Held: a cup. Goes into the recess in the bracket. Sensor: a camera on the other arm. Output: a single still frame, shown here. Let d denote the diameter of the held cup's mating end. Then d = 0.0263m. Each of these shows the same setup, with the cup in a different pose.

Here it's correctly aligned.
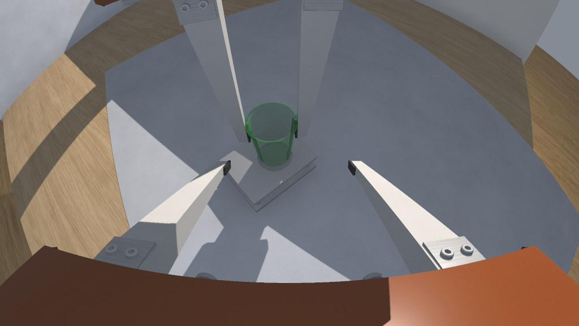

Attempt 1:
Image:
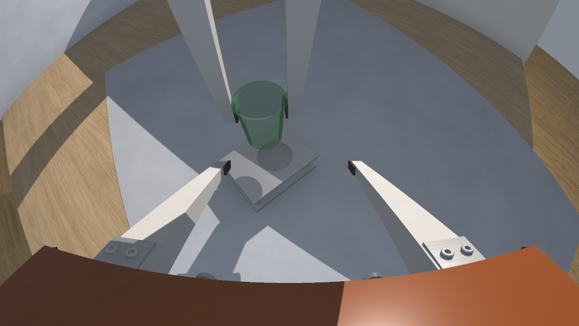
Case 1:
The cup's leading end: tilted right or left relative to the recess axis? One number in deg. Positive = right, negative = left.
0.0
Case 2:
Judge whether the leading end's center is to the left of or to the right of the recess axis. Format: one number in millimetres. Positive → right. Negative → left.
-6
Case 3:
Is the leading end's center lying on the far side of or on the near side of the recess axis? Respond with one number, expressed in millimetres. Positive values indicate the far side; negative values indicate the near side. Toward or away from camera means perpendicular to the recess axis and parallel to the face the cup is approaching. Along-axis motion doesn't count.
4
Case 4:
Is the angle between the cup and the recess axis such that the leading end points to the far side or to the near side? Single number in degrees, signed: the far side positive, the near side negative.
0.0
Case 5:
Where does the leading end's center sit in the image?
(264, 135)

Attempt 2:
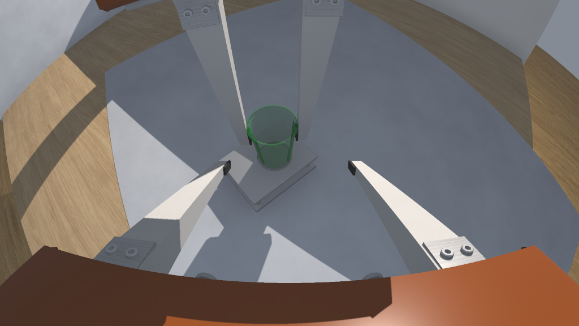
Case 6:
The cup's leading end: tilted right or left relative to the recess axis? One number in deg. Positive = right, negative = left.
0.0
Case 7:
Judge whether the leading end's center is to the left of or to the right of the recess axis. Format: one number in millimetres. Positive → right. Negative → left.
0
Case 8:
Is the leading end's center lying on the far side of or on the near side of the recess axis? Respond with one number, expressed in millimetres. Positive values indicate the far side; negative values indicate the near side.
0
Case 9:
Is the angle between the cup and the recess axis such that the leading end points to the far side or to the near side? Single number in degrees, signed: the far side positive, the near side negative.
-0.2
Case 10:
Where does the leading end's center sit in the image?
(275, 154)

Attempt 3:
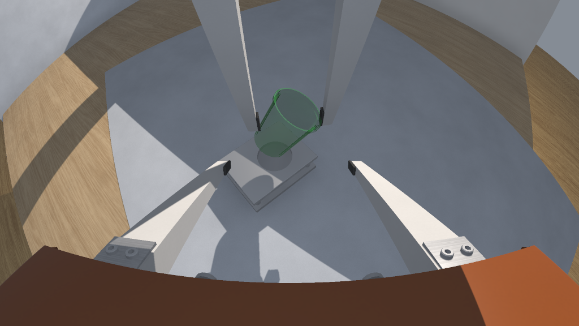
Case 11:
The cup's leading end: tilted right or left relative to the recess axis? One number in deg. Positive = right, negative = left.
-31.7
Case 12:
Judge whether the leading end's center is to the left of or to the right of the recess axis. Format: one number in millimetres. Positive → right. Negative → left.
-2
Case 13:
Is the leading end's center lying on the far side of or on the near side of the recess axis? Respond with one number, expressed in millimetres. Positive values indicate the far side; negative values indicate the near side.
-2
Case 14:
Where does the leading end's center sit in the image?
(270, 141)

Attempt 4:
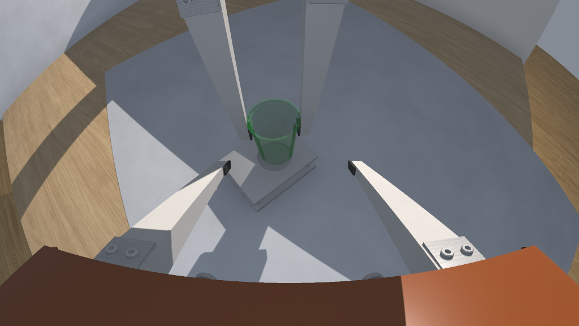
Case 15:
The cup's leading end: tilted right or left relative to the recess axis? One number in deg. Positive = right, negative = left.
0.0
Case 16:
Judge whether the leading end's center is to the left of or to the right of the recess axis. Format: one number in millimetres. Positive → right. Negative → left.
2
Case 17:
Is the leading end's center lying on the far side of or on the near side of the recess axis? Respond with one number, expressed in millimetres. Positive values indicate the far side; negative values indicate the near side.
-1
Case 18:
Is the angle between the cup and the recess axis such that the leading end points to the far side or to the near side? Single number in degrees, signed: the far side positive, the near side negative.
0.0
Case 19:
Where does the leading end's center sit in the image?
(276, 150)

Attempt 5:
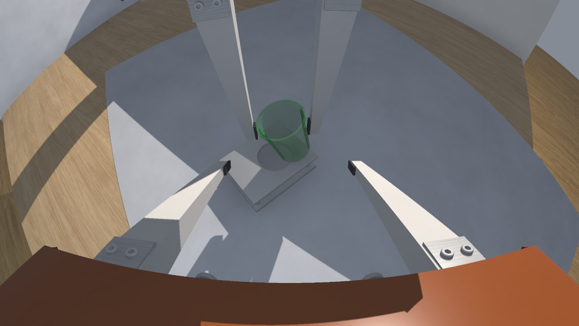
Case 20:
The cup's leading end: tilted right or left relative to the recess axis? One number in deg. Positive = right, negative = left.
14.7
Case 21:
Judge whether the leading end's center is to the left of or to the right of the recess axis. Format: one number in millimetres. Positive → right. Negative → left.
16
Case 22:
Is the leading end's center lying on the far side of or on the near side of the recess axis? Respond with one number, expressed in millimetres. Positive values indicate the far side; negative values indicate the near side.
4
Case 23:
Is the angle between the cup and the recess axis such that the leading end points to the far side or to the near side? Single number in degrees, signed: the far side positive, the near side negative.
0.9
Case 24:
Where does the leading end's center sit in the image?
(293, 147)

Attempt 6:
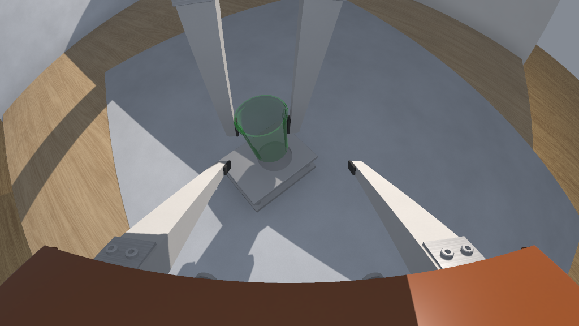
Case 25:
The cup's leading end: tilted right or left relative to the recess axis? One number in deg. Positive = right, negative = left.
5.9
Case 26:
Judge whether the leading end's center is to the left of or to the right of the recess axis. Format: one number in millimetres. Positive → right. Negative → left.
-2
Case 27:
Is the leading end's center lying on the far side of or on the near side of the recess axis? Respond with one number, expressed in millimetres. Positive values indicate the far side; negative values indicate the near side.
-1
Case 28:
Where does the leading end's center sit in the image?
(270, 147)

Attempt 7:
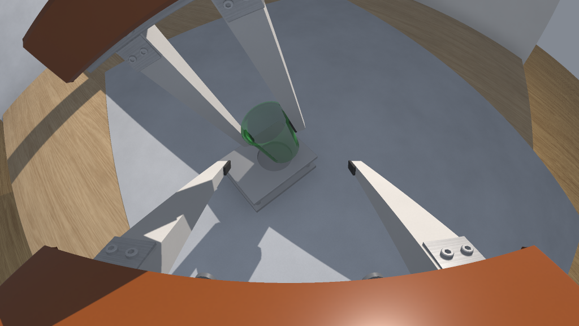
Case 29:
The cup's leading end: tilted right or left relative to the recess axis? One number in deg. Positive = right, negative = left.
19.1
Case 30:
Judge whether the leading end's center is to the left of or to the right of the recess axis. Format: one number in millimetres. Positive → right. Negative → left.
7
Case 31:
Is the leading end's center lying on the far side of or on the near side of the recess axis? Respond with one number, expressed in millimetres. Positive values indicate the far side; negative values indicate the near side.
4
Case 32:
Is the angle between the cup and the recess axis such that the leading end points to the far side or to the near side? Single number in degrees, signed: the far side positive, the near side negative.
3.3
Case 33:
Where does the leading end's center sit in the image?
(283, 148)
